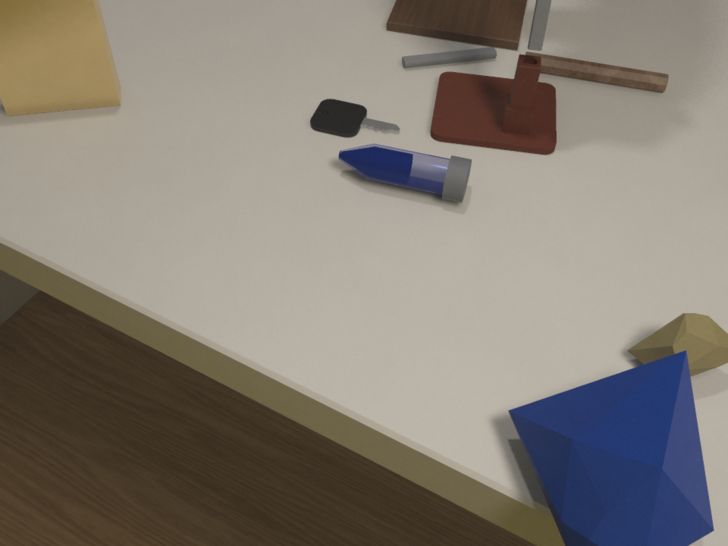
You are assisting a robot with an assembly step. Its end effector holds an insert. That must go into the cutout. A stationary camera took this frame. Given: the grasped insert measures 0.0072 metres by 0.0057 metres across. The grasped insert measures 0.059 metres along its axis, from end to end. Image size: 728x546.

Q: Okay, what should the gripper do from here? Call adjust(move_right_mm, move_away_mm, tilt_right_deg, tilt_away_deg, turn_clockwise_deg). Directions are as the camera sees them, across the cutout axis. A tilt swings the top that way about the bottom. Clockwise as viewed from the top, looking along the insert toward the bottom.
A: adjust(-0.8, -0.1, 2, -9, -1)
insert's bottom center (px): (534, 48)
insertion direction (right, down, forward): [-0.03, 0.66, 0.75]
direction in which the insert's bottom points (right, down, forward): [-0.04, 0.77, 0.63]
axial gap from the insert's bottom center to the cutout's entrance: 7 mm
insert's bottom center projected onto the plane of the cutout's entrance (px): (531, 61)
